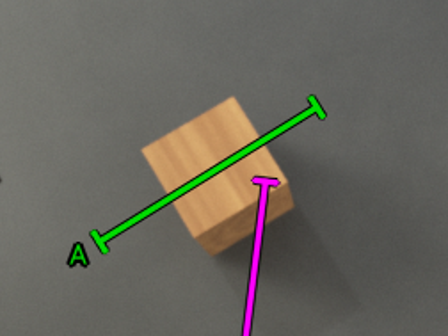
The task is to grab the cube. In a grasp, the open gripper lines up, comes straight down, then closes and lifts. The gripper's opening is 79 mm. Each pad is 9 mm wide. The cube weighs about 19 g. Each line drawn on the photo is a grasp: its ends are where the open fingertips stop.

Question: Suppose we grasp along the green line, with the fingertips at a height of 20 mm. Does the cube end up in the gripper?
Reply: Yes.
